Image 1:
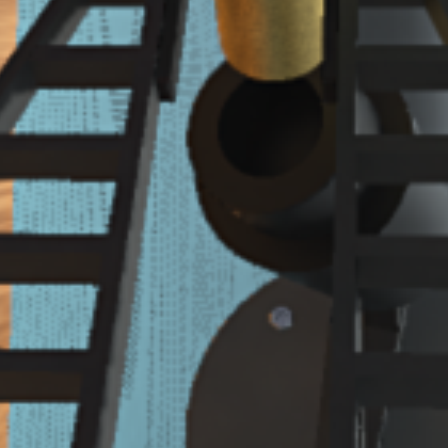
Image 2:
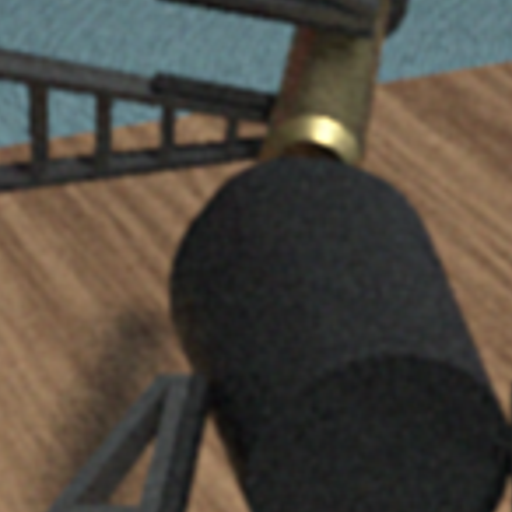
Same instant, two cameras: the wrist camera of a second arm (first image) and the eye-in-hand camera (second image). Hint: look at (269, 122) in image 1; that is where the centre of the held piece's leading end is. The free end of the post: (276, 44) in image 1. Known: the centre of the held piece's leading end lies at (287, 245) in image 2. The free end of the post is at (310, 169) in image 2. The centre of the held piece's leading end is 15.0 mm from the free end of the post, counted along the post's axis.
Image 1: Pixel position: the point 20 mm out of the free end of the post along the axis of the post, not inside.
(284, 137)

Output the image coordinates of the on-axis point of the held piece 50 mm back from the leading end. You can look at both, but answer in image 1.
(372, 222)

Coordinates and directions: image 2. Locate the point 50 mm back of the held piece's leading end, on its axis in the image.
(371, 449)

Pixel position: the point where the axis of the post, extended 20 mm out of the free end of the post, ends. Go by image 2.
(291, 260)

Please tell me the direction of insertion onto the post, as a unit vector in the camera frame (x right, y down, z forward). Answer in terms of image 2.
[0.06, -0.68, 0.73]

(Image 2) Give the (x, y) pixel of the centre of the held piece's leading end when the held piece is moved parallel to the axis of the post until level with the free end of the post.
(301, 178)

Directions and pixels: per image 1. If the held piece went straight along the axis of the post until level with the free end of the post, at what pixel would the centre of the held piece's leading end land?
(262, 50)

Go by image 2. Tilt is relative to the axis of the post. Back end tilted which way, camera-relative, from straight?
Toward the camera.

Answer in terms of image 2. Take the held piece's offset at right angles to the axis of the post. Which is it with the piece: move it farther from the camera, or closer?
Move it closer to the camera, 1.7 mm.

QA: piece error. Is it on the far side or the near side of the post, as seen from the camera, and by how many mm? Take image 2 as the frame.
Far side, 1.7 mm

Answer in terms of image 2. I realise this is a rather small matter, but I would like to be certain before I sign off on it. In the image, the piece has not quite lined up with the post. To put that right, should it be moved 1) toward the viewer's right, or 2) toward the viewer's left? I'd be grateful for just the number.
1

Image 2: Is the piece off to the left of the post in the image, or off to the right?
It's off to the left.

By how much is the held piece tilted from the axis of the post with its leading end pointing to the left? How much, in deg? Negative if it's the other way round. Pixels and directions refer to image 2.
14.1

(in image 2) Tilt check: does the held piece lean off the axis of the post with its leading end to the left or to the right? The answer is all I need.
left

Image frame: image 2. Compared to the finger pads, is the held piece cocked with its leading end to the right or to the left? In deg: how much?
left, 16.8°

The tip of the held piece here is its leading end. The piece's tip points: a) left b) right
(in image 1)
a

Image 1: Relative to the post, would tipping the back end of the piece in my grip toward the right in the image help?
No
